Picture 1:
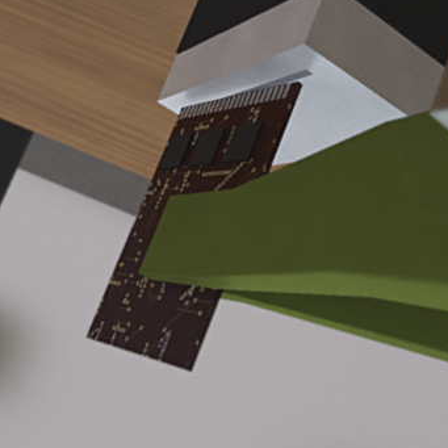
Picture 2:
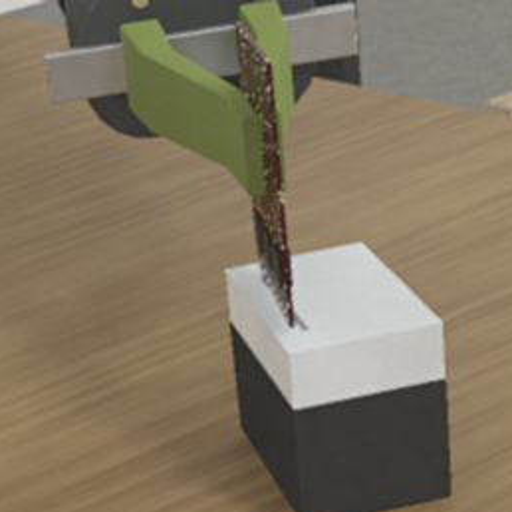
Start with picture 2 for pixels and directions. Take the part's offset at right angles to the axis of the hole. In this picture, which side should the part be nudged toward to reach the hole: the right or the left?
It should be nudged toward the right.

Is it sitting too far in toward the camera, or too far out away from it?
Too far in toward the camera

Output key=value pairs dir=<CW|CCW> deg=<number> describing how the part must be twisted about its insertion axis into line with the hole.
dir=CCW deg=5

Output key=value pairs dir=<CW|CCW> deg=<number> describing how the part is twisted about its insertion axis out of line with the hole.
dir=CW deg=5

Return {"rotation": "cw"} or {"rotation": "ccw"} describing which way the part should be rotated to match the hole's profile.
{"rotation": "ccw"}
